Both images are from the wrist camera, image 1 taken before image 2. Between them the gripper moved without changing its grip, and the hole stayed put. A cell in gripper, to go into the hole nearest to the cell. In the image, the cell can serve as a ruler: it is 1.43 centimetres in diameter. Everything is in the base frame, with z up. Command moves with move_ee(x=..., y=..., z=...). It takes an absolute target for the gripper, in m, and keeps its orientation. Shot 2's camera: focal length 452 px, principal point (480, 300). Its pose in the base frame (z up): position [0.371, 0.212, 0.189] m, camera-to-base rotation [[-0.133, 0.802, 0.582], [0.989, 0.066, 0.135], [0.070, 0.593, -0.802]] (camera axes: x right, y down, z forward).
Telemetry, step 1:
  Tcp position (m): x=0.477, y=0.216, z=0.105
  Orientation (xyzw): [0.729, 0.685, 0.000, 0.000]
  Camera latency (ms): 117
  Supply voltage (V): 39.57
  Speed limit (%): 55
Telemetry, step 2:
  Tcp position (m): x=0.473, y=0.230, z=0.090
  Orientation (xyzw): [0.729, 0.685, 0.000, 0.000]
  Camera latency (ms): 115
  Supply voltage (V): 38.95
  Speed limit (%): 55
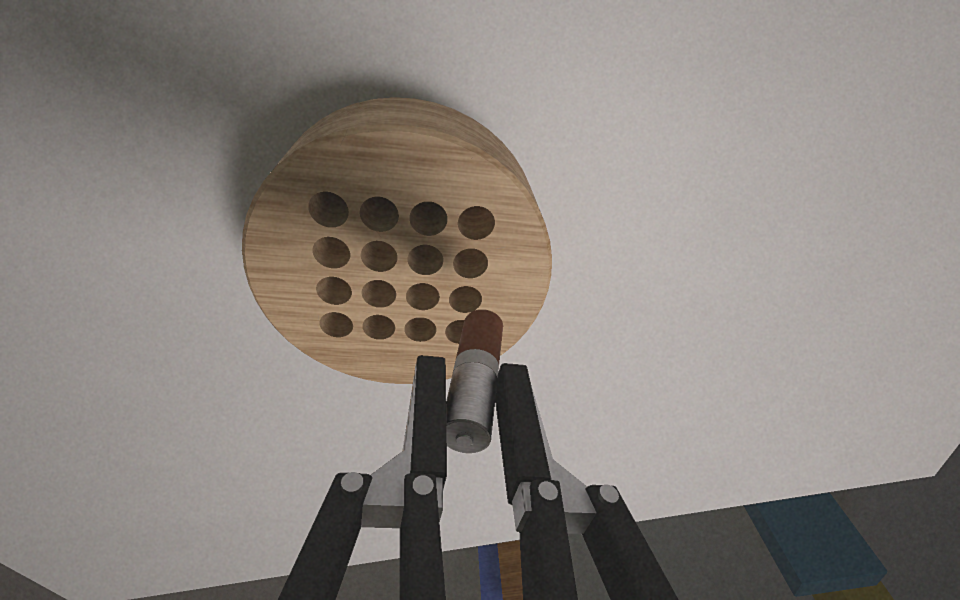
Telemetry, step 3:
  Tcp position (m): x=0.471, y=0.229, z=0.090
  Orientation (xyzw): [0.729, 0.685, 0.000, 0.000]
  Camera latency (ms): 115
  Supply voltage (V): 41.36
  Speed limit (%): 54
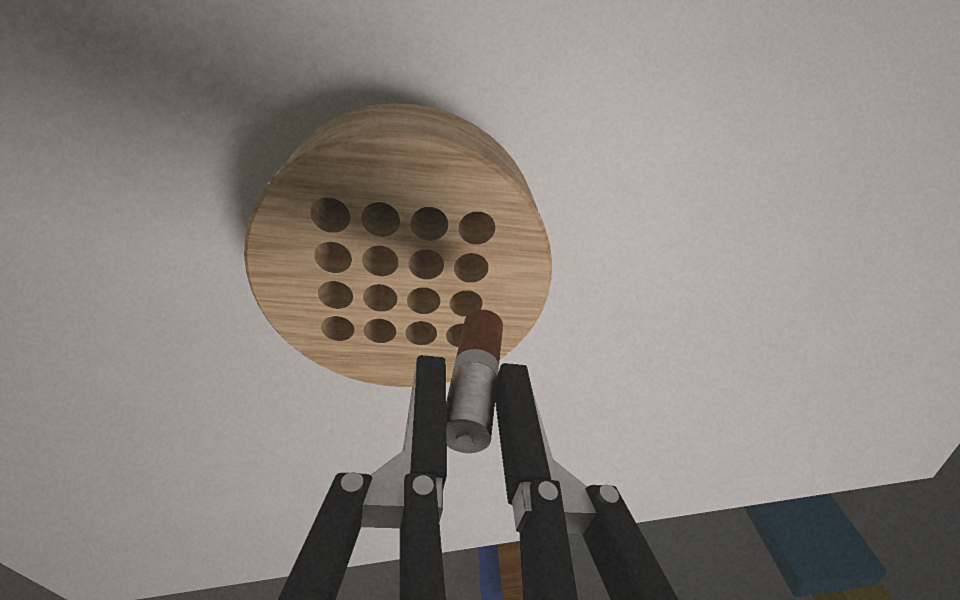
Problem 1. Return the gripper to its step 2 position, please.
move_ee(x=0.473, y=0.230, z=0.090)
